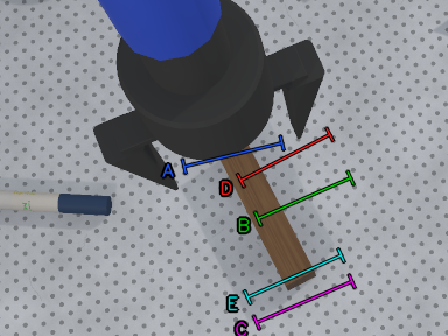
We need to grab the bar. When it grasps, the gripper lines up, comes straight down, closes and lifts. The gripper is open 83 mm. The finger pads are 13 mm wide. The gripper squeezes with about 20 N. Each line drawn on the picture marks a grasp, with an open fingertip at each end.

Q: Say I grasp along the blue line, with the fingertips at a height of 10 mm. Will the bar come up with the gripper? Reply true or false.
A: true
